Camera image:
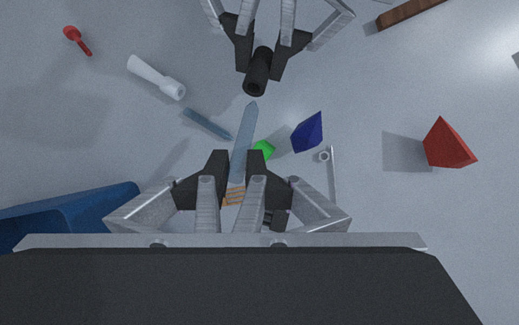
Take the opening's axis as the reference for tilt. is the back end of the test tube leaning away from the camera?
no
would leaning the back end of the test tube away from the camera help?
yes
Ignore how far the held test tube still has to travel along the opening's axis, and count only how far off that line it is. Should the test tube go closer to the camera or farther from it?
Closer
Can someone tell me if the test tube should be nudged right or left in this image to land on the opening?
It should be nudged left.
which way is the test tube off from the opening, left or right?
right
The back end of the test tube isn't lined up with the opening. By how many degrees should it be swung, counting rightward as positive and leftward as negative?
-2°
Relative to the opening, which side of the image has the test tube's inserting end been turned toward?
Left
